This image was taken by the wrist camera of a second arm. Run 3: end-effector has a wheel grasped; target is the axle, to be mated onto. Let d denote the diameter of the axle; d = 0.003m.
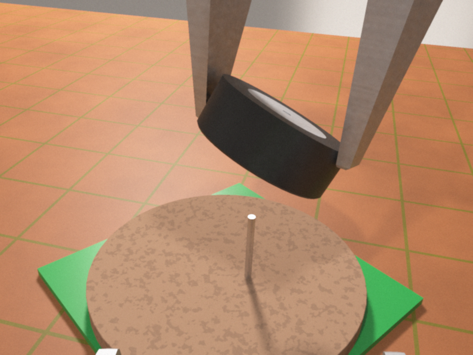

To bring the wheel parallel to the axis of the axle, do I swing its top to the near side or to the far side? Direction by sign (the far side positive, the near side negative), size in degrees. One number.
-14
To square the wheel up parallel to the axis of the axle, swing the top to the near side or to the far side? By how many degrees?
near side, 14°
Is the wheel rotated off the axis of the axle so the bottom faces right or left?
left
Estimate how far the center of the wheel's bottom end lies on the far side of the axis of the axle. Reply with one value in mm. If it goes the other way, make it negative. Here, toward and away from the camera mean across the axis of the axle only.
0.3
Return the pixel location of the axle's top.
(251, 216)
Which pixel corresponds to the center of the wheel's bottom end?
(259, 157)
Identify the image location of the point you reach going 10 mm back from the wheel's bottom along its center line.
(273, 134)
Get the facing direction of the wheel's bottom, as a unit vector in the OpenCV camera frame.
[-0.51, 0.82, 0.27]
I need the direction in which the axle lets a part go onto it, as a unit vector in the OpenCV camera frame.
[-0.04, 0.86, 0.51]
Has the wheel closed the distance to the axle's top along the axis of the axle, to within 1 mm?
no
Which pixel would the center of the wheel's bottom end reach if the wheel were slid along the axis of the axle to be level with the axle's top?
(255, 216)
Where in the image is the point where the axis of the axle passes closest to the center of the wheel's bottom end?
(255, 157)
